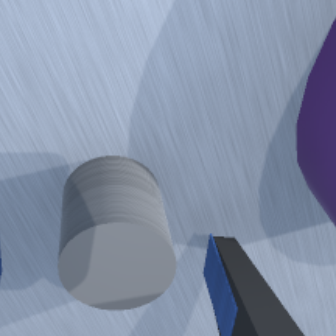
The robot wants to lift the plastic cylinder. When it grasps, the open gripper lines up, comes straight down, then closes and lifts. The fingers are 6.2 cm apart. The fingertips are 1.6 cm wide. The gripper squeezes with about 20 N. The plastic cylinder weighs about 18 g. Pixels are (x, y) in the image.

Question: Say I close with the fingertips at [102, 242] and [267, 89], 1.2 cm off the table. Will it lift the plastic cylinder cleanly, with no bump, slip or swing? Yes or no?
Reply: No
